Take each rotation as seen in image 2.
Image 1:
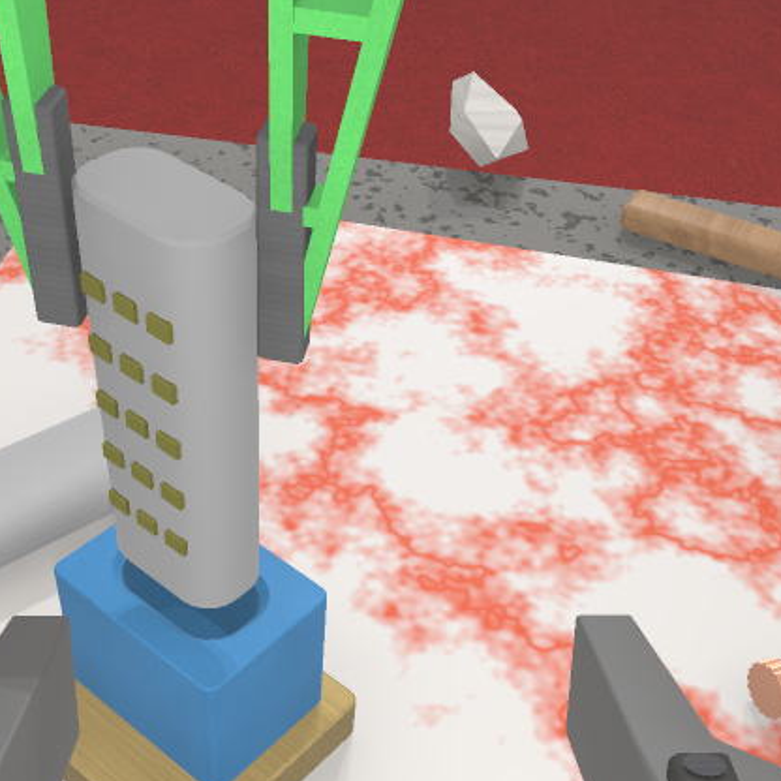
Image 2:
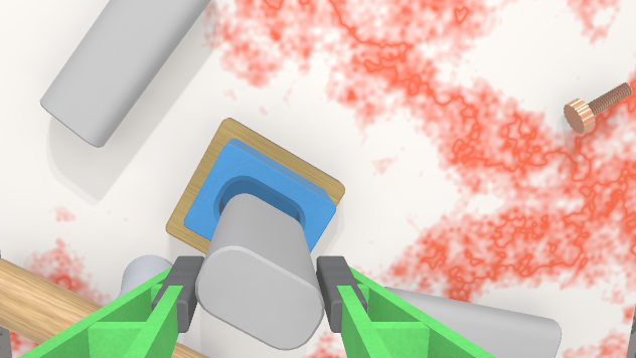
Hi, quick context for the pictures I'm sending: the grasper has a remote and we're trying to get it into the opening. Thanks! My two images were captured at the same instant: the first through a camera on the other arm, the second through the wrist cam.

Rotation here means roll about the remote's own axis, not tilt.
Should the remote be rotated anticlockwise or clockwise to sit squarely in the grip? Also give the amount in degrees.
anticlockwise, 29.9°
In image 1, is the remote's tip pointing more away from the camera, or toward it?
away
